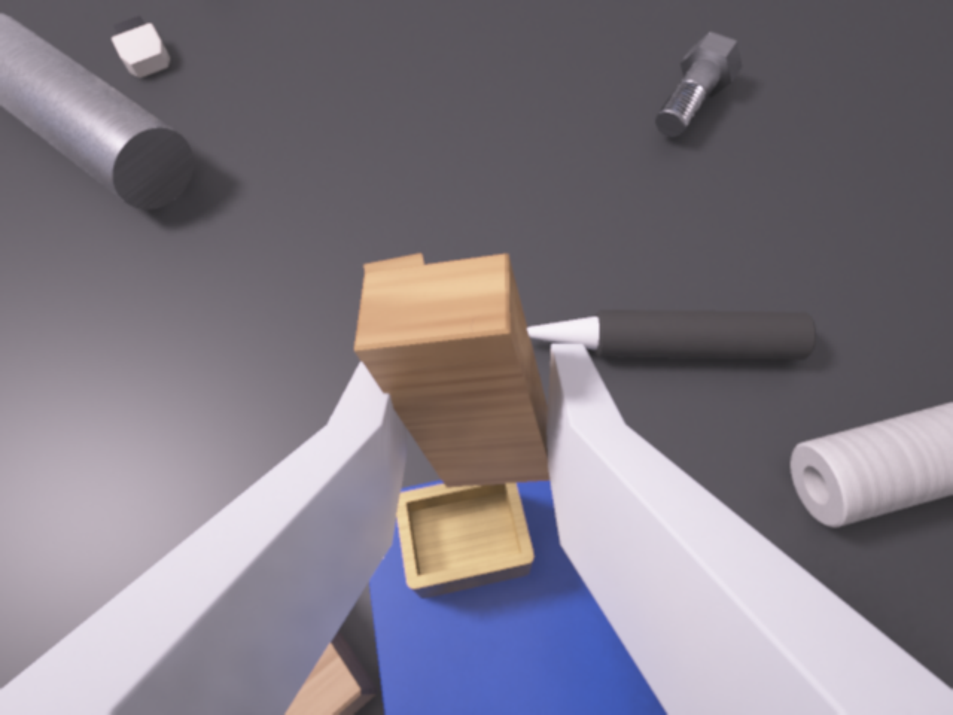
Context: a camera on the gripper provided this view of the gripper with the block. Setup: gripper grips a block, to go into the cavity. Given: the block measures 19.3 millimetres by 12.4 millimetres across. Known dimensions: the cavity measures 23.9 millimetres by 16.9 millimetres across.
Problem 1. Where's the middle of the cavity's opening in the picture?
x=462, y=527

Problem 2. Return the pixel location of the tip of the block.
x=499, y=453

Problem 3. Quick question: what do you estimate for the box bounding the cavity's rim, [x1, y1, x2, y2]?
[405, 480, 522, 576]

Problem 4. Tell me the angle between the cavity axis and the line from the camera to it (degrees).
13°

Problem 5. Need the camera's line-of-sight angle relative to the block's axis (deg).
27°

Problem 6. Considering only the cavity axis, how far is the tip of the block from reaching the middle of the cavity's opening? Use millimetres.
Unclear when looking along the axis: roughly 29 to 46 mm. A side view would settle it.

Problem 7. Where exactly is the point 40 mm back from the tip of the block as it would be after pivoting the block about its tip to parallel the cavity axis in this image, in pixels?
x=497, y=351

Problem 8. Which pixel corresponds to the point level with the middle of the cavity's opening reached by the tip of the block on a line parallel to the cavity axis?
x=500, y=502

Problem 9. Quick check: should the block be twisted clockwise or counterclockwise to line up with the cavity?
counterclockwise

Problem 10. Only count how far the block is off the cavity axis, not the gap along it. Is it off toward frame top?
Yes

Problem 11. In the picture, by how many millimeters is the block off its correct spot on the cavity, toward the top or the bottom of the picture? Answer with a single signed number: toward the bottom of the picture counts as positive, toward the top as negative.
-5.6 mm

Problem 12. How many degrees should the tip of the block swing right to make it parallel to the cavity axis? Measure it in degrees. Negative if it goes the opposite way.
-10

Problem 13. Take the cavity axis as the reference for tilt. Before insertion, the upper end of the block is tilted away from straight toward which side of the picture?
Left

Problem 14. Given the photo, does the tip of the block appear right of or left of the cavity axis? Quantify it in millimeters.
right, 8.8 mm

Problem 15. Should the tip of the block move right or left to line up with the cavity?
left

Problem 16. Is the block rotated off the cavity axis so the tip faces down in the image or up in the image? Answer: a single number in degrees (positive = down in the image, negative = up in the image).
6

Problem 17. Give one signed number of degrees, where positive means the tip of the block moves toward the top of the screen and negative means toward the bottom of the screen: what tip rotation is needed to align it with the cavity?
6

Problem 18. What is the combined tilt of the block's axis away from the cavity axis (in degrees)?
12°
